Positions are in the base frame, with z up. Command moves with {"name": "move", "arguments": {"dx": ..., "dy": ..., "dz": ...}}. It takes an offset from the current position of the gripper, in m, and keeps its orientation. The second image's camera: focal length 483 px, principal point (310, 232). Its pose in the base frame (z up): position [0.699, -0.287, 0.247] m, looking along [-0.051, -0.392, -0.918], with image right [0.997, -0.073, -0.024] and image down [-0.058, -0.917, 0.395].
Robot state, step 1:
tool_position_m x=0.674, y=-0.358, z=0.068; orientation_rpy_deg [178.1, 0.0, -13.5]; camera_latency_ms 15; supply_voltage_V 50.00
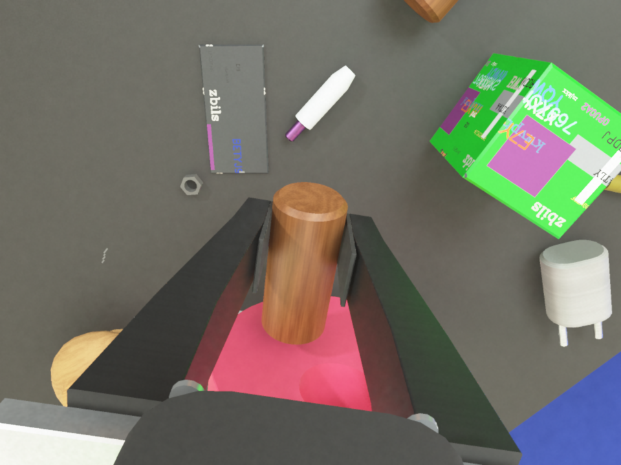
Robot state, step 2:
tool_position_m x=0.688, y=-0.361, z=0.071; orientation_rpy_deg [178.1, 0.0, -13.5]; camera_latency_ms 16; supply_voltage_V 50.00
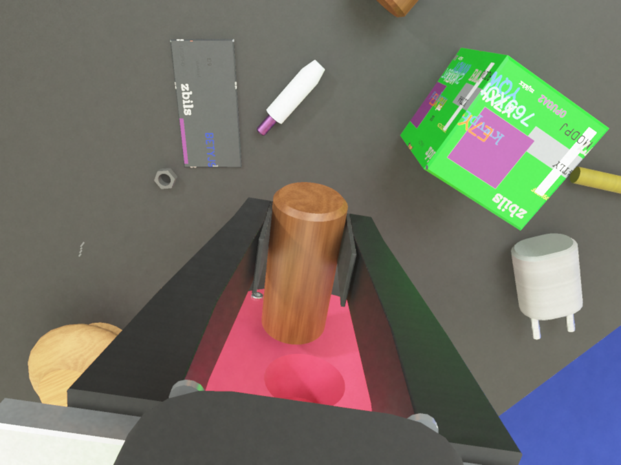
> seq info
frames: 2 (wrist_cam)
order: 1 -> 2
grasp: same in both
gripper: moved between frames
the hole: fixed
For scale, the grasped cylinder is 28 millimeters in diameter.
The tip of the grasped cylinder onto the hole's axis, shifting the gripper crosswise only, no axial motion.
{"name": "move", "arguments": {"dx": 0.008, "dy": -0.002, "dz": 0.020}}

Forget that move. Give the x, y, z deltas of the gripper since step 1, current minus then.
x=0.014, y=-0.003, z=0.003
